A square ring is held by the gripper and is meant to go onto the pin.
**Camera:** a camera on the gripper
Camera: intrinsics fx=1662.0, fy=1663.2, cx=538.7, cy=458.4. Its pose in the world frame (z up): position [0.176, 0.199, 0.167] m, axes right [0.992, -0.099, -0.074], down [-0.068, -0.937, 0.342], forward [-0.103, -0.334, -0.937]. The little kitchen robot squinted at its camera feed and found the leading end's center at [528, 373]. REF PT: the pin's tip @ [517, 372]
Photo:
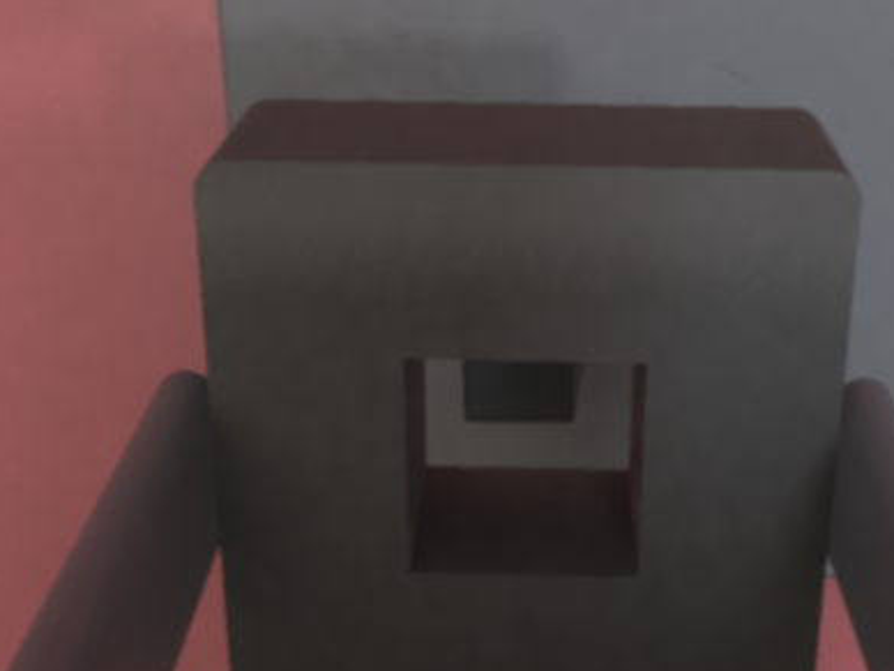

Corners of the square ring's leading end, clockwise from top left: [240, 97], [824, 106], [781, 615], [271, 605]
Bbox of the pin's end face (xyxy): [467, 325, 566, 418]
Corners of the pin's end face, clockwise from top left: [467, 325], [564, 325], [566, 418], [470, 417]
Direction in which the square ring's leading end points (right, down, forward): [0.01, -0.42, 0.91]
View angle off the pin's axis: 18 degrees
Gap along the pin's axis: 39.6 mm
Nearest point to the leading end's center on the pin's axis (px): [465, 548]
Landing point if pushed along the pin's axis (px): [565, 237]
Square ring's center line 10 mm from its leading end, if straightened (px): [515, 424]
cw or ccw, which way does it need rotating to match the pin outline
ccw
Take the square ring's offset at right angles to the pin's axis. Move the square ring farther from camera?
Yes
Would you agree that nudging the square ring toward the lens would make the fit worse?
Yes
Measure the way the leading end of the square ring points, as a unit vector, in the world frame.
[-0.05, 0.09, -0.99]
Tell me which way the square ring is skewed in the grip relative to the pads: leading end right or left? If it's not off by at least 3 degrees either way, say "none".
none
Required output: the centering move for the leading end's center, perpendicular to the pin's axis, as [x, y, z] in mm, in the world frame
[-5.4, -11.6, 0.0]
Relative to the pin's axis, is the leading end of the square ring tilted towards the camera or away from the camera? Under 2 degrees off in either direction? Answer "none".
Towards
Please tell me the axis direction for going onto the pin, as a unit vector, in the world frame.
[0.00, 0.00, -1.00]
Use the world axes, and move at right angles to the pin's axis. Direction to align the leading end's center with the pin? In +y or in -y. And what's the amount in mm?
11.6 mm -y
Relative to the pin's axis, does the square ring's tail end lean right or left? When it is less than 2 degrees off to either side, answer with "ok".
Right
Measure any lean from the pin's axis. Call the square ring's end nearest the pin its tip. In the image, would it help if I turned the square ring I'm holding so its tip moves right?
Yes
